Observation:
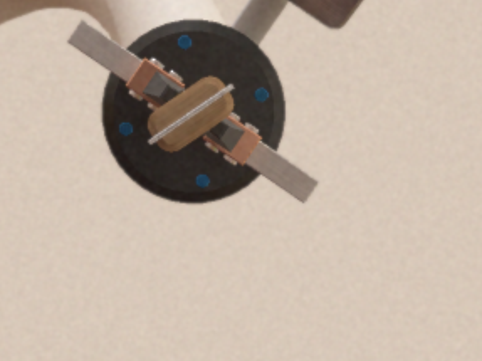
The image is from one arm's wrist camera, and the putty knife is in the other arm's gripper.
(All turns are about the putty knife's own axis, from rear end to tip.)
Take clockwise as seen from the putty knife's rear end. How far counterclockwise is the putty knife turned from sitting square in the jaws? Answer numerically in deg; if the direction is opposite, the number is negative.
21
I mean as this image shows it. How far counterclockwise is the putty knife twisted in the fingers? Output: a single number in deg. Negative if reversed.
-21
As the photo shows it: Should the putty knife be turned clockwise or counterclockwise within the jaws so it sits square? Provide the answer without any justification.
counterclockwise
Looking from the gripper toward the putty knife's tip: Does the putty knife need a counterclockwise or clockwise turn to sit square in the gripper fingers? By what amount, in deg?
clockwise, 21°
